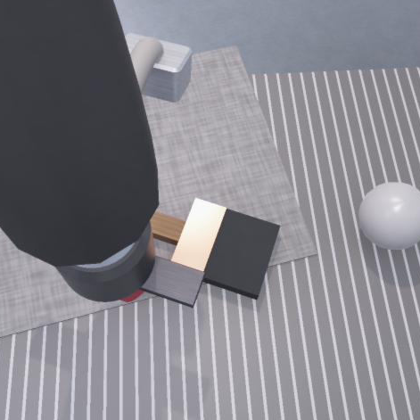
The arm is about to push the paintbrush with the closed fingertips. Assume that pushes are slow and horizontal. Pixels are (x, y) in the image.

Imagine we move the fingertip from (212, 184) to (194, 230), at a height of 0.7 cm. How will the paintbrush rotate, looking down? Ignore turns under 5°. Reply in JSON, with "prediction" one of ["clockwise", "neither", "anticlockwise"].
{"prediction": "neither"}
